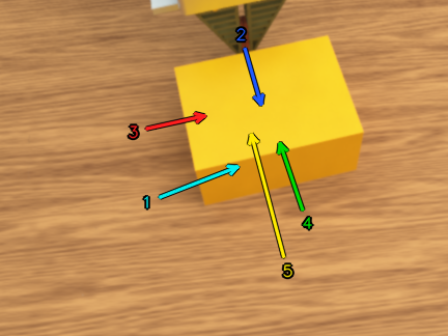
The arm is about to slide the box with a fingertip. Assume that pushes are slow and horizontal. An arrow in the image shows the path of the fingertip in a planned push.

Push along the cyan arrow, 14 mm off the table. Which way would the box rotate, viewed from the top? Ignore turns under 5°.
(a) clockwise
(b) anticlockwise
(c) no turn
b

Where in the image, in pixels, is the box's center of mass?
(267, 119)
